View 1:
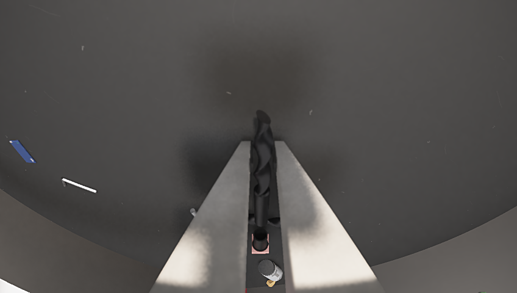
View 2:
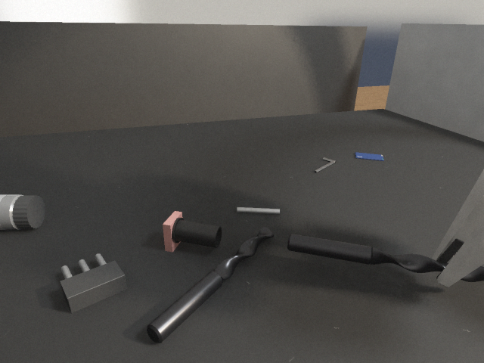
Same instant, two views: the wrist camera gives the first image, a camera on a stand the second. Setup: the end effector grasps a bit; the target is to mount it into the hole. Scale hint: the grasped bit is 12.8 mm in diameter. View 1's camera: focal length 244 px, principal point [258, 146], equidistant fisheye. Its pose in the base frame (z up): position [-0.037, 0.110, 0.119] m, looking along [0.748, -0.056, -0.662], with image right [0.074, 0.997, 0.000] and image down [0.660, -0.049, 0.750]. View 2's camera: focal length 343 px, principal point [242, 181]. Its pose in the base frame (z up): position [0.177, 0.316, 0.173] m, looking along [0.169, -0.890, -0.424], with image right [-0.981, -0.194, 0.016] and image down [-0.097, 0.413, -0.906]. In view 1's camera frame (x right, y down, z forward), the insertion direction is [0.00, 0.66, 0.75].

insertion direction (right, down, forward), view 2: [-0.96, -0.13, 0.23]
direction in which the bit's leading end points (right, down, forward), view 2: [-0.96, -0.13, 0.23]
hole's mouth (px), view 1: [260, 234]
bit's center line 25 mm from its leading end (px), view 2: [322, 247]

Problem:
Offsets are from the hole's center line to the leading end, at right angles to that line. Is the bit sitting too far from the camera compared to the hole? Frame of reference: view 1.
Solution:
No

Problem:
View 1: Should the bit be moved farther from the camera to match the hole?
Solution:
Yes
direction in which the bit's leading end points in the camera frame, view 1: [0.00, 0.66, 0.75]
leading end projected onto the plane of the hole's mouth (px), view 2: [218, 229]
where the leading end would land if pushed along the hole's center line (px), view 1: [260, 240]
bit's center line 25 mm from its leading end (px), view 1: [261, 209]
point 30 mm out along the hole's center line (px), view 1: [260, 224]
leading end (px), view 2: [288, 241]
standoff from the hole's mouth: 56.2 mm
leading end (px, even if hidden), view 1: [261, 221]
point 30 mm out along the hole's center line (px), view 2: [254, 243]
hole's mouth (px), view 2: [218, 237]

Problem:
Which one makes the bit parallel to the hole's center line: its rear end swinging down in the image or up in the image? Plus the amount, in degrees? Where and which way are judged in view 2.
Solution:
0°

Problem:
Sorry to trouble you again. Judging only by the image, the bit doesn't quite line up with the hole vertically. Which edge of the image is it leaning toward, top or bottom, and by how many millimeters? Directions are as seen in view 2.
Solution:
Top, 5.6 mm

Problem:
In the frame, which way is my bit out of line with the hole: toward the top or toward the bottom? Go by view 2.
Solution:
top
